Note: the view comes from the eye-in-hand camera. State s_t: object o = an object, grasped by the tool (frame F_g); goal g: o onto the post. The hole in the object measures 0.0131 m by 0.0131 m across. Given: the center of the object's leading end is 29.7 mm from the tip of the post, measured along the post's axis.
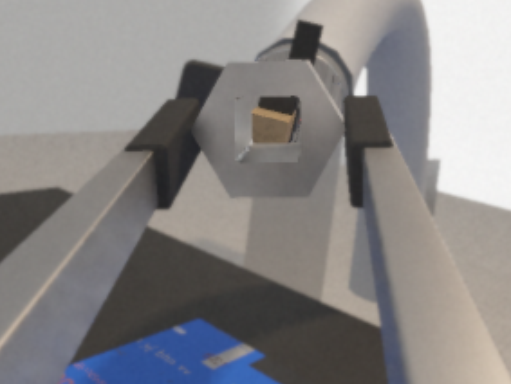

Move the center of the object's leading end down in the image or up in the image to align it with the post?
Down
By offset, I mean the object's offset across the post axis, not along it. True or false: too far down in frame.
False
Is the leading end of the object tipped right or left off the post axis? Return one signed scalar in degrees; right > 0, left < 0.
0
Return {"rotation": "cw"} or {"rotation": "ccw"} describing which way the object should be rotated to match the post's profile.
{"rotation": "cw"}
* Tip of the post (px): (263,138)
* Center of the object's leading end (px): (278,116)
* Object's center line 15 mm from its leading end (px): (273,122)
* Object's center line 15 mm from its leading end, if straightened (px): (273,122)
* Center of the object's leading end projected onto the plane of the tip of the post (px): (286,106)
